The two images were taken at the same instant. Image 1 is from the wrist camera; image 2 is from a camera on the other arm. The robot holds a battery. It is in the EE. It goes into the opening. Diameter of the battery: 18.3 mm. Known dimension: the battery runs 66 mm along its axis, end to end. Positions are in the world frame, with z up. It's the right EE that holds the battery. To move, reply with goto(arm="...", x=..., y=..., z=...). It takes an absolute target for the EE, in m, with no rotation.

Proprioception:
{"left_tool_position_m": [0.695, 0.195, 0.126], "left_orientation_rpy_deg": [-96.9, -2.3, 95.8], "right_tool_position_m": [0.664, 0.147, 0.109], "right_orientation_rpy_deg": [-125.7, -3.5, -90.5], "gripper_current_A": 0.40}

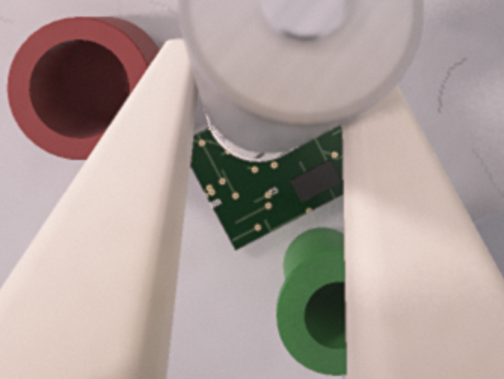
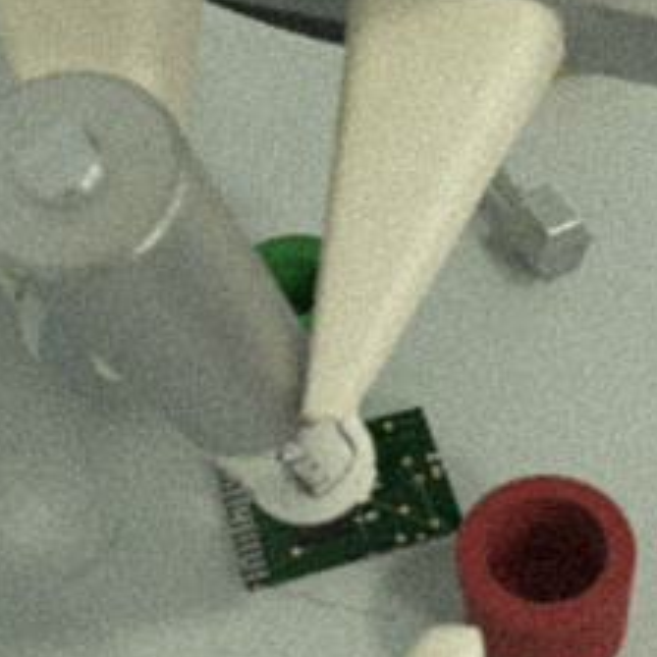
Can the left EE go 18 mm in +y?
goto(arm="left", x=0.695, y=0.213, z=0.126)
